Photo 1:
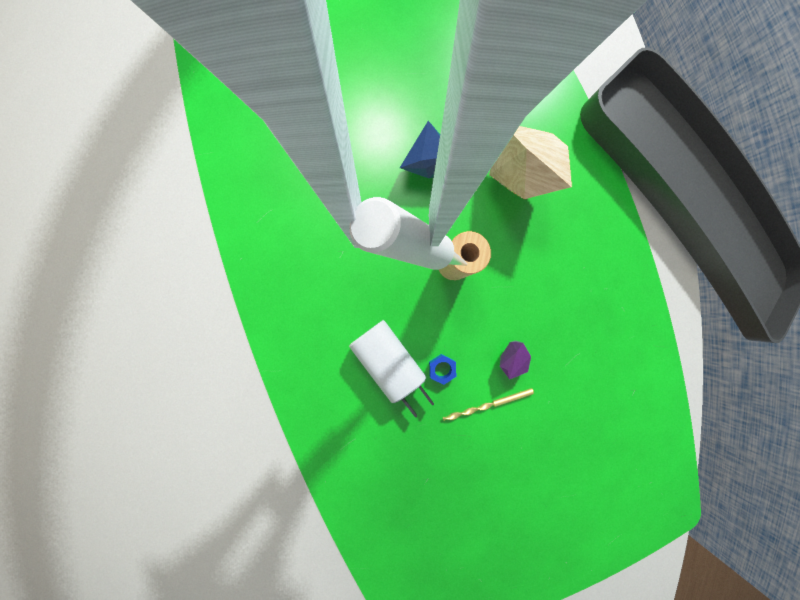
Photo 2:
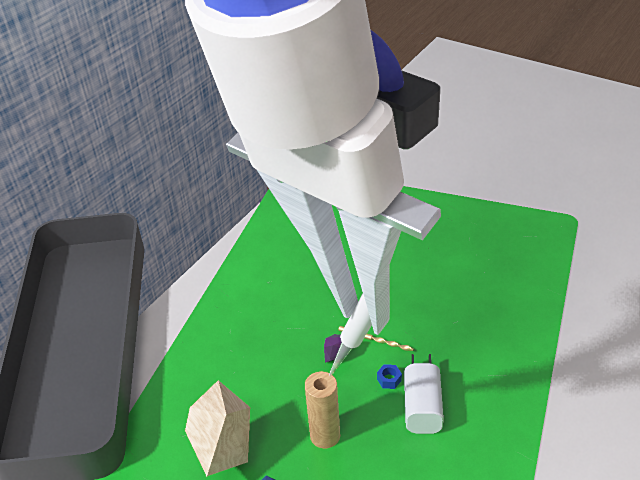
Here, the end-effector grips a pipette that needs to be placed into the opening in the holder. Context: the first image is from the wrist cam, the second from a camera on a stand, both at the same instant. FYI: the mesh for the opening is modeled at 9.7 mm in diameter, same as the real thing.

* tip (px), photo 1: [465, 264]
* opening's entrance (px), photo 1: [470, 252]
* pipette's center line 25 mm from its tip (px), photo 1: [454, 259]
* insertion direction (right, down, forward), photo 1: [-0.01, 0.01, 1.00]
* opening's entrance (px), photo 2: [320, 384]
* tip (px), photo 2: [330, 375]
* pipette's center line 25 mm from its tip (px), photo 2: [339, 358]
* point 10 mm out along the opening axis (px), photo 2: [320, 374]
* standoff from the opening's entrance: 4.9 mm
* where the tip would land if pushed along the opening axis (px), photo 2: [330, 379]
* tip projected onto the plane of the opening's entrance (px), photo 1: [464, 265]
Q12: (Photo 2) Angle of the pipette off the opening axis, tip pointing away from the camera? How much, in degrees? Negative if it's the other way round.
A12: 14
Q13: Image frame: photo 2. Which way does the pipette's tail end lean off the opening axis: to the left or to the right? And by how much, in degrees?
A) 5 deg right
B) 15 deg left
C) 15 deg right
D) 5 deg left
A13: C
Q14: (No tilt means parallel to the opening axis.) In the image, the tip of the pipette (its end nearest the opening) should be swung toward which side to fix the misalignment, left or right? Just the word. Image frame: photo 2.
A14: right
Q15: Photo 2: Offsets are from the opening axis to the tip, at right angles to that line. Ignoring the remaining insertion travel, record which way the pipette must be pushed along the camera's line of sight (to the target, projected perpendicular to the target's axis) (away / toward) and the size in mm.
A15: Toward, 2.7 mm
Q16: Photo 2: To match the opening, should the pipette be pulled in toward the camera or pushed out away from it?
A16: Pulled in
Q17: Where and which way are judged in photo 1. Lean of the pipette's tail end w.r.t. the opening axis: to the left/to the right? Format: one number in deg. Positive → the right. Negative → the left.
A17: -21
